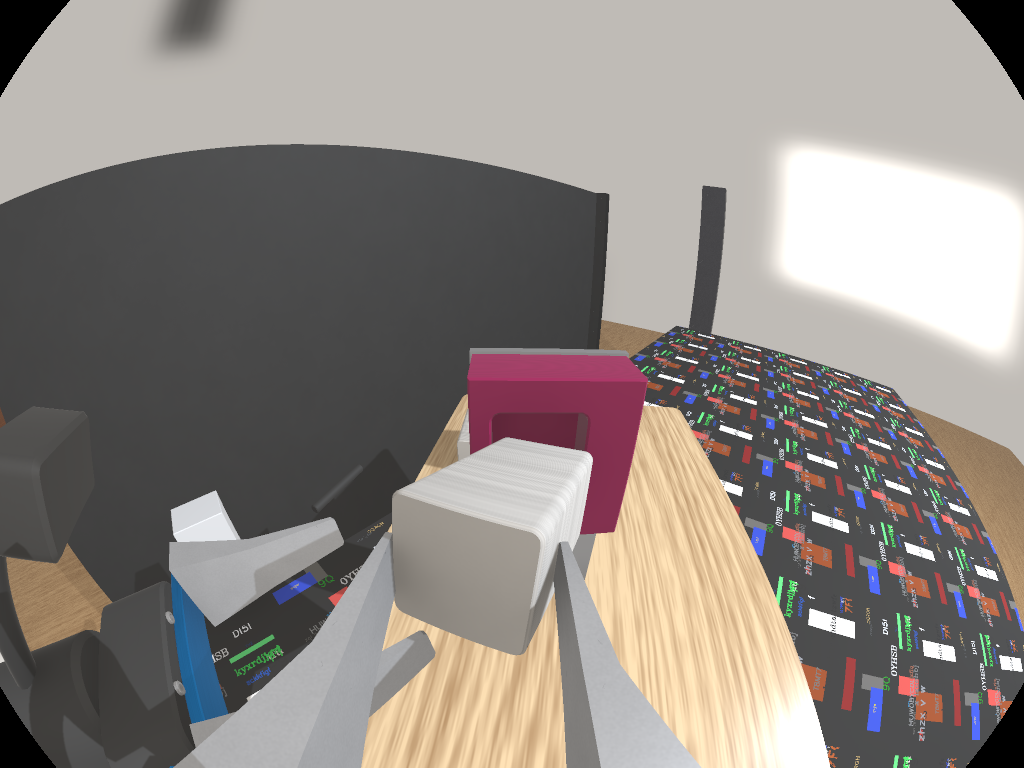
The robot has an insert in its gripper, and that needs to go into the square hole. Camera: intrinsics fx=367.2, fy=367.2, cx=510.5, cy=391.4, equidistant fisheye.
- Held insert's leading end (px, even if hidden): (540, 489)
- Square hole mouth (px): (538, 455)
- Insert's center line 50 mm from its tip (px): (497, 536)
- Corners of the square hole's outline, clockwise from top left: (491, 414), (589, 414), (578, 490), (492, 492)
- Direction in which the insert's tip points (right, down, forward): [0.34, -0.07, 0.94]
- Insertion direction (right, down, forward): [-0.03, -0.41, 0.91]
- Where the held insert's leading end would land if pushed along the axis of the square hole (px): (537, 469)
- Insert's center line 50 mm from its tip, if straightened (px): (554, 580)
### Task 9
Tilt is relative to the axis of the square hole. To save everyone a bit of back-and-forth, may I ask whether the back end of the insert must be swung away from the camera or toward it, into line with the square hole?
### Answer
Away
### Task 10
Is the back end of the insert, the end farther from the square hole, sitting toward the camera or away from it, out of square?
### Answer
Toward the camera
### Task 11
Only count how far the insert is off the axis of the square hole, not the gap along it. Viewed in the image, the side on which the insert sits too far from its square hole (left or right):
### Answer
Left
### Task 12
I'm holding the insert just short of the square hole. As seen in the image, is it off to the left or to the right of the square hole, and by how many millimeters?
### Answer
To the left, 1.6 mm
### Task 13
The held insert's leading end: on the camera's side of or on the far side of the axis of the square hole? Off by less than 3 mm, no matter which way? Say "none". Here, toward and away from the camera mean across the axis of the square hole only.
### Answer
Far side
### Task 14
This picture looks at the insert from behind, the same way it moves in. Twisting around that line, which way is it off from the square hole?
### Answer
Clockwise.
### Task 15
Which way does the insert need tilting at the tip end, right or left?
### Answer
Left
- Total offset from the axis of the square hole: 8.0 mm
